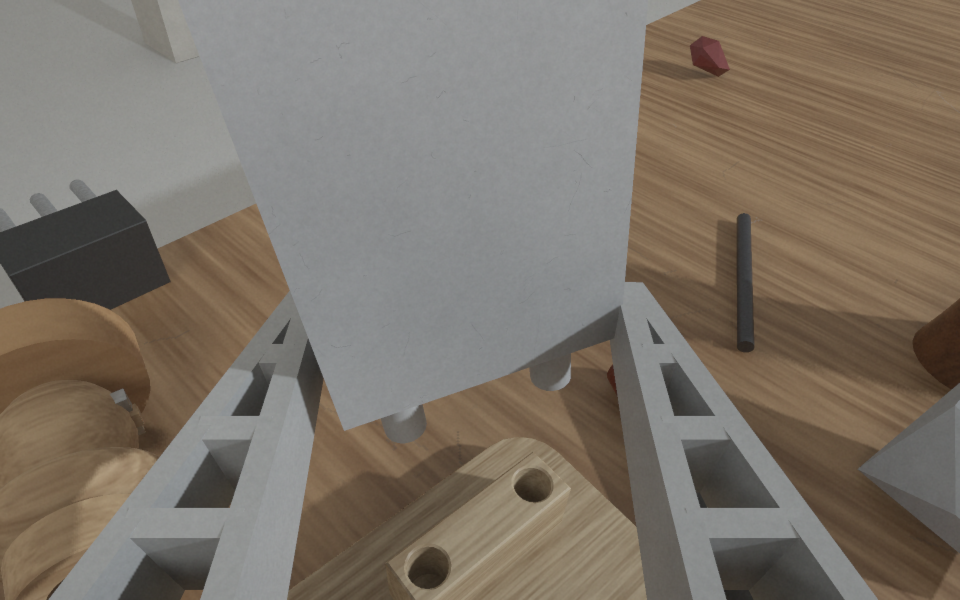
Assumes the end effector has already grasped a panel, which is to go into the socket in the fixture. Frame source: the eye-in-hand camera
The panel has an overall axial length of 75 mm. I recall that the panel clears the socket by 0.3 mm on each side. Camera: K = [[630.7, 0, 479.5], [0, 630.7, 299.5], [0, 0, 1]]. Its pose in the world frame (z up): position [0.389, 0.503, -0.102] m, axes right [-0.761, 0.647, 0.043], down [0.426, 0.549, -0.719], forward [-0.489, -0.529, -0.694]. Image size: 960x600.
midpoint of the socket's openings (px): [482, 522]
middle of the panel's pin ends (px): [480, 401]
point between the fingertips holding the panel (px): [469, 301]
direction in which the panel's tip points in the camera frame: [0.09, 0.74, 0.66]
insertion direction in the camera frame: [-0.04, 0.72, 0.69]
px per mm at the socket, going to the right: 5.0
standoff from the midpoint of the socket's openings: 28 mm
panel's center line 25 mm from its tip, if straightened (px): [487, 300]
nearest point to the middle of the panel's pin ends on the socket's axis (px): [490, 443]
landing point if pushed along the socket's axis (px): [474, 483]
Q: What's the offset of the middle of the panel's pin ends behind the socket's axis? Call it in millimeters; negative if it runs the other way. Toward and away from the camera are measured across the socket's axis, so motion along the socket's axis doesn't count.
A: 8
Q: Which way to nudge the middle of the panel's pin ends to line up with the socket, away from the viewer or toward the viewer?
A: toward
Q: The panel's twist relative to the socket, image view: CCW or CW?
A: CW
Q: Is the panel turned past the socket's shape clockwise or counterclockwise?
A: clockwise
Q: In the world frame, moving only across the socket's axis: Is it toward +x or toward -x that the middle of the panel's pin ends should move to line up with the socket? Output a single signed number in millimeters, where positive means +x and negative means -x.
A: 4
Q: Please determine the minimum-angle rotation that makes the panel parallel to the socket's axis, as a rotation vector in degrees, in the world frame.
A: [-7, -4, 0]
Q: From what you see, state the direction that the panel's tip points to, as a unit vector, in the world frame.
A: [-0.08, 0.11, -0.99]
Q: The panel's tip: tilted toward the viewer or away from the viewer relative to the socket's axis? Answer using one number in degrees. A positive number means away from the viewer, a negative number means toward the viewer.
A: -1.5
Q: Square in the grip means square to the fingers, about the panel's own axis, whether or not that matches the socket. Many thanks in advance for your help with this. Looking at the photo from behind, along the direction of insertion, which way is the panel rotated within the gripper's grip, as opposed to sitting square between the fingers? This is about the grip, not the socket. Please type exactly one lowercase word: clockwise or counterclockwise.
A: counterclockwise
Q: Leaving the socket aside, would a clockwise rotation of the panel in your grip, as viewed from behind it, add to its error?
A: No
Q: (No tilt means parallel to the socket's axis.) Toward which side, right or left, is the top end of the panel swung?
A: left
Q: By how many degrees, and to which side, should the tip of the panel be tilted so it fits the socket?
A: 7.7° to the left
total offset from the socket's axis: 9 mm
